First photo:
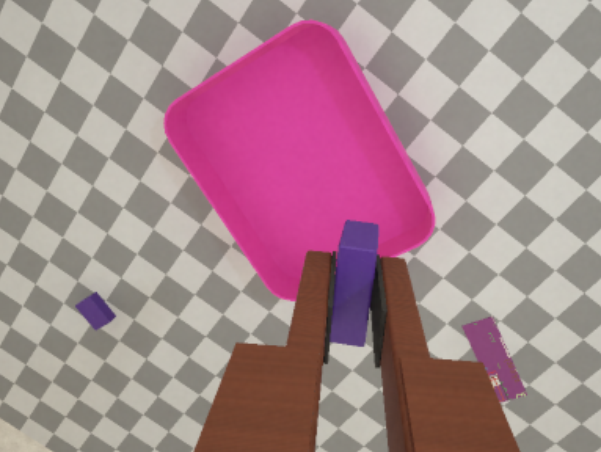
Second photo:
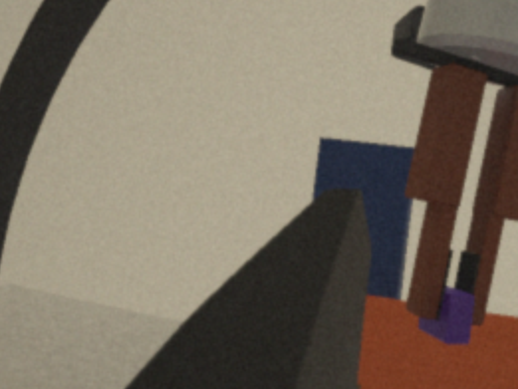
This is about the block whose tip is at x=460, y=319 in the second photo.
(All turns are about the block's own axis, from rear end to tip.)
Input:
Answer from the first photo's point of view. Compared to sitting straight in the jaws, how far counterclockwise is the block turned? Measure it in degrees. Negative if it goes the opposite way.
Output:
-5
